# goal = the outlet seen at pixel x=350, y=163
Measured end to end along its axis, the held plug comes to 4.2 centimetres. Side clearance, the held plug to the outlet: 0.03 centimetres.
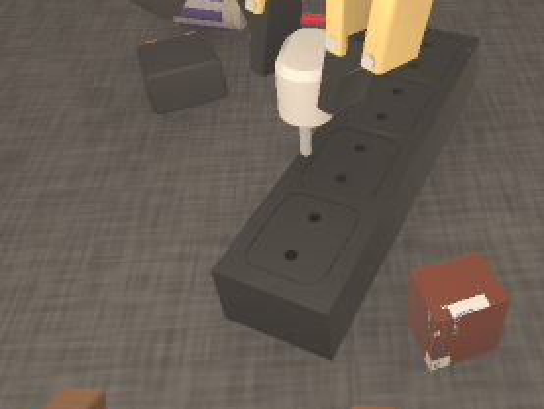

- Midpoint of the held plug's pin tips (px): (311, 137)
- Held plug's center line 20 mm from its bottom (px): (309, 98)
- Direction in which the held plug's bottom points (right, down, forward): [-0.01, 0.69, 0.73]
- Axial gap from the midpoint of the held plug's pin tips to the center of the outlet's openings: 7 mm
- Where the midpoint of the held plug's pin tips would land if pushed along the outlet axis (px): (312, 151)
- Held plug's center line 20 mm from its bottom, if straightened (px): (307, 97)
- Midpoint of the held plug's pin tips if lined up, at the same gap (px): (350, 149)

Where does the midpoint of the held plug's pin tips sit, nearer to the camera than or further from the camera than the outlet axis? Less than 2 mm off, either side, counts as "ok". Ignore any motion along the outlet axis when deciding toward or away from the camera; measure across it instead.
Further

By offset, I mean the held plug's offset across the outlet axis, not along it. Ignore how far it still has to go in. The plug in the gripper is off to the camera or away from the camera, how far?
Away from the camera, 9 mm.

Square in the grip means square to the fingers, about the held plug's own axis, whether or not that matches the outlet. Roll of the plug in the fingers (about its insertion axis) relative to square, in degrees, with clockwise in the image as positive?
-31°

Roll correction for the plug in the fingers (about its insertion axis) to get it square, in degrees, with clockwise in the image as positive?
31°

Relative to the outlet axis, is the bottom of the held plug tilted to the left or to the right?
Left

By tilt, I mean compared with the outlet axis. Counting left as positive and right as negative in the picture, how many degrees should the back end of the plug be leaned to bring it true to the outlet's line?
3°

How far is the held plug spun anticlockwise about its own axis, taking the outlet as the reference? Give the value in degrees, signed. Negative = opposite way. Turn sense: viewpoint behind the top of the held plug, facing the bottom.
15

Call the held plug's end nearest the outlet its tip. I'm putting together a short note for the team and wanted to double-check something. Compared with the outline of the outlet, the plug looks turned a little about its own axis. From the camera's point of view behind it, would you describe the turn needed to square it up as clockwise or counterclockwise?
Clockwise
